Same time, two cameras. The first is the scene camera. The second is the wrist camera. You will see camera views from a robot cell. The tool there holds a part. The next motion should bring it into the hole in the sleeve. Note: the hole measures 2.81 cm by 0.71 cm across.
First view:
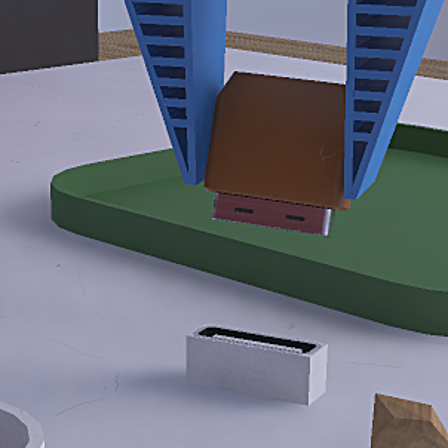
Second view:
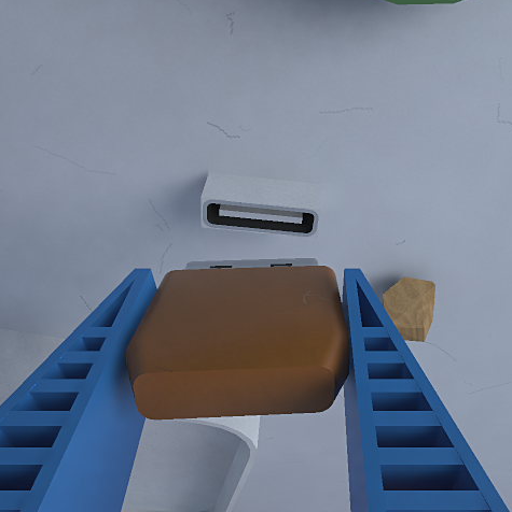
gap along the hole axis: 25.2 mm

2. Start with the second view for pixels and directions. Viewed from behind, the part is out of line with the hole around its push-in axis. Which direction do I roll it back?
Clockwise

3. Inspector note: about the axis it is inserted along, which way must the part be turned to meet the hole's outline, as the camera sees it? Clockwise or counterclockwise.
clockwise
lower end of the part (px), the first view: (271,227)
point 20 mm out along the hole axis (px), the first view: (258,255)
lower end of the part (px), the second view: (253,272)
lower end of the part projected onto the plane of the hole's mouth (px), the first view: (267,333)
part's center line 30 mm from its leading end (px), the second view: (238,375)
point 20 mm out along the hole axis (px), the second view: (252,273)
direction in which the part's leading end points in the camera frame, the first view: [-0.15, 0.98, 0.12]
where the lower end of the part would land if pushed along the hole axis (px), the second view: (263,201)
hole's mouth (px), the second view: (260,218)
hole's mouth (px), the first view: (256,339)
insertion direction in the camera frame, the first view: [-0.01, 0.93, 0.37]
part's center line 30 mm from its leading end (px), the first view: (291,95)

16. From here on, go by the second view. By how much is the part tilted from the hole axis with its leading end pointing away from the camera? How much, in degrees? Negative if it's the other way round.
17

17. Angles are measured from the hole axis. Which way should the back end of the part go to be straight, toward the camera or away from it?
Away from the camera, by 17°.

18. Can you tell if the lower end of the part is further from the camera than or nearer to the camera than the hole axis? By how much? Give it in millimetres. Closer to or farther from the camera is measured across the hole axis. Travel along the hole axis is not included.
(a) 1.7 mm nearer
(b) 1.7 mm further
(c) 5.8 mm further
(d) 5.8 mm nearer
d

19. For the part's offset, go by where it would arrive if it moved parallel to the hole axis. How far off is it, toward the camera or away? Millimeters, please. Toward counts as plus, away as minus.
+5.8 mm
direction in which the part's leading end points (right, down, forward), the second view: [-0.05, -0.33, 0.94]

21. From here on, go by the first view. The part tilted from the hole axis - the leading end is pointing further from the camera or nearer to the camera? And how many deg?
nearer, 15 deg

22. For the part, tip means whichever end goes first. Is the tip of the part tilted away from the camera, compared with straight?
No
